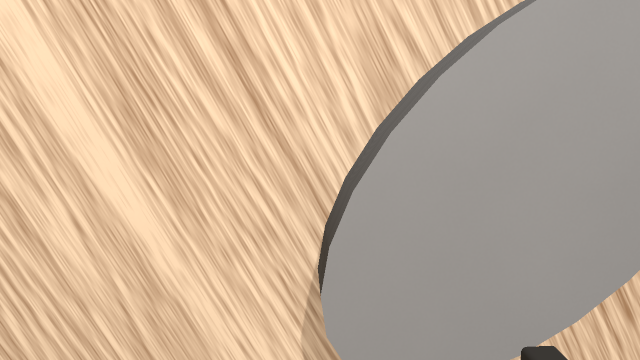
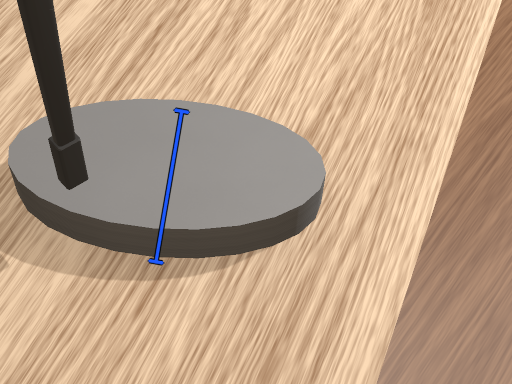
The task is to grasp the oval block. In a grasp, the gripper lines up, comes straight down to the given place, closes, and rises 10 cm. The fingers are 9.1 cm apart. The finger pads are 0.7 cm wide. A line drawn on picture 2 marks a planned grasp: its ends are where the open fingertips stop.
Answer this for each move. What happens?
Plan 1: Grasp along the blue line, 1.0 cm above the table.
It's held firmly, and lifts cleanly.
